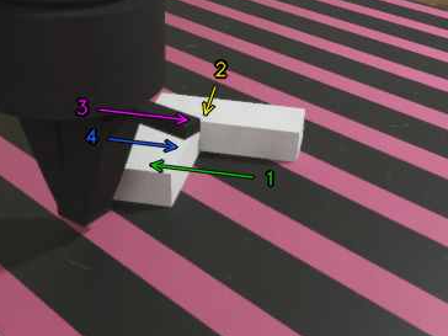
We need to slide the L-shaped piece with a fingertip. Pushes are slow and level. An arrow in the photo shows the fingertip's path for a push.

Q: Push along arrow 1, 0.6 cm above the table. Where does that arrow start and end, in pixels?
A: From (252, 177) to (151, 164)

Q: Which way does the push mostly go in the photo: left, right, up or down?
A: left

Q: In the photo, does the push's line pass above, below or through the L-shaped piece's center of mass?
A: Below it

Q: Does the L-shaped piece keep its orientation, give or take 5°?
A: No
